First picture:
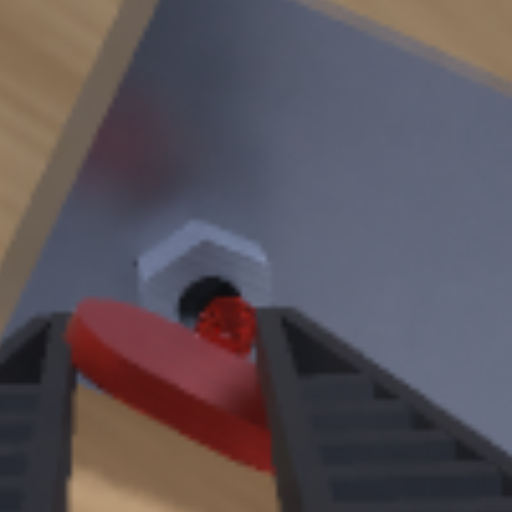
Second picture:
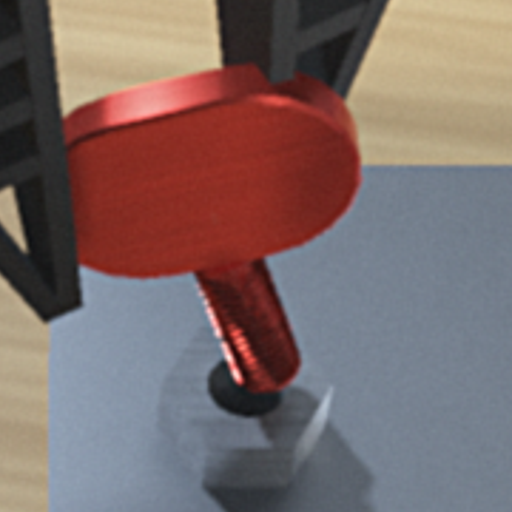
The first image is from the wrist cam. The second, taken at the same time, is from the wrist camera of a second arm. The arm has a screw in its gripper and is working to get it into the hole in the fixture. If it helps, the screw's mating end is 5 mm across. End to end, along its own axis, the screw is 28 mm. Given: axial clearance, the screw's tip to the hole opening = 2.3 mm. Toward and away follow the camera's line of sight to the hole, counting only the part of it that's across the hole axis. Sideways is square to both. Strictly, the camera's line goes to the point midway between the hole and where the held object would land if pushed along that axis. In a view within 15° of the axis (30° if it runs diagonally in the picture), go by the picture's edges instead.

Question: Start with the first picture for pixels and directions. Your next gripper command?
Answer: Swing the screw's rear end 11° right and 15° to the far side, pivoting on its tip. Move the screw 1.0 mm left and 1.1 mm to the near side. Then guide it straight in.
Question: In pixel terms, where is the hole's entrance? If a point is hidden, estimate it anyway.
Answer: [210, 308]
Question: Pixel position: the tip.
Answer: [229, 324]
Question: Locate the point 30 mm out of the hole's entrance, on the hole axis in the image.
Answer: [281, 469]
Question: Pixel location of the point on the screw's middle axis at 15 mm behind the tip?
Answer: [208, 367]
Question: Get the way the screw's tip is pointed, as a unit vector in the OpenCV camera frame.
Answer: [0.17, -0.04, 0.98]
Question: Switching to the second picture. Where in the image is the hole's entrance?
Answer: [246, 385]
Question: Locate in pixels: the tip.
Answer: [269, 367]
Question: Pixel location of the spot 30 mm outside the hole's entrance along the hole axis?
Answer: [289, 93]
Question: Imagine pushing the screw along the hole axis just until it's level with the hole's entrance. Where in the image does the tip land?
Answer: [266, 385]
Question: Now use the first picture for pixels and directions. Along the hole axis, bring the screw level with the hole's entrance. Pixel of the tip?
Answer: [225, 314]
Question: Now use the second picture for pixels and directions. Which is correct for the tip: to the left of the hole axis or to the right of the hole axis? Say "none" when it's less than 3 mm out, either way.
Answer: none
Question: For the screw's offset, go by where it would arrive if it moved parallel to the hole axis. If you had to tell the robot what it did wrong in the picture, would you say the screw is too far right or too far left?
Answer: I'd say it's too far right.
